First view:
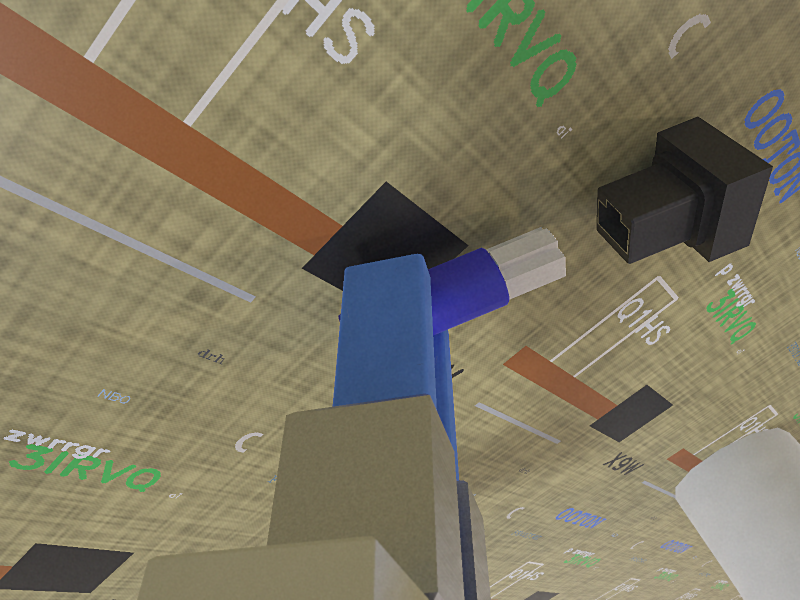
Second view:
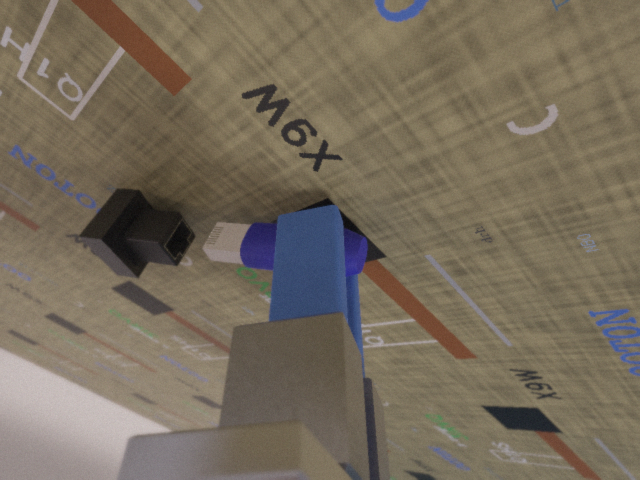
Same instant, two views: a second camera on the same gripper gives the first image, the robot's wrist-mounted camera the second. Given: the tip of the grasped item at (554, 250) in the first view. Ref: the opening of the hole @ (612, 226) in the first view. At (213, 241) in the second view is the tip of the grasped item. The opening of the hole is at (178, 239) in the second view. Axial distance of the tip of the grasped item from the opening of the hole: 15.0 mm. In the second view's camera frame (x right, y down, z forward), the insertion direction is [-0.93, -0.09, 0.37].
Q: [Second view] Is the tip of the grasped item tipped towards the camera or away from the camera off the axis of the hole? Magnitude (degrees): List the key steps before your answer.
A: If it were straight, the grasped item would be seen about 55° from end-on
It's seen about 54° from end-on
Its back end leans 55 - 54 = 1° towards the camera, so its tip points away from the camera
=> 1° away
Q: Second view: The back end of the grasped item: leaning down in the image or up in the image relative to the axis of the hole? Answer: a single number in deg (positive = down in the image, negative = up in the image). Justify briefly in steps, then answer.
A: Tip at (213, 241)
50 mm back along its center line: (352, 254)
If it were straight, that would be at (352, 256)
The difference has a component of 2.2 px up in the image
At about 3.34 px/mm, that's 2.2 / 3.34 = 0.7 mm
Its back end leans asin(0.7 / 50) = 1° that way, so its tip points down in the image
=> -1
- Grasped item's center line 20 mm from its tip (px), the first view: (476, 283)
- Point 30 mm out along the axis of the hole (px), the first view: (496, 273)
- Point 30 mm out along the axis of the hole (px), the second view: (251, 247)
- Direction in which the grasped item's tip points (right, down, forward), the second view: [-0.92, -0.08, 0.37]
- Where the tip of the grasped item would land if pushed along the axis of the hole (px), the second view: (178, 237)
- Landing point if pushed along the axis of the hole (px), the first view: (611, 227)
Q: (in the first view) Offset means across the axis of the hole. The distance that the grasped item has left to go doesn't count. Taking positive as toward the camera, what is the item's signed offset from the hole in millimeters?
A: -0.8 mm
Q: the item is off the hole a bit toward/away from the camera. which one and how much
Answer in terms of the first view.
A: away, 0.8 mm
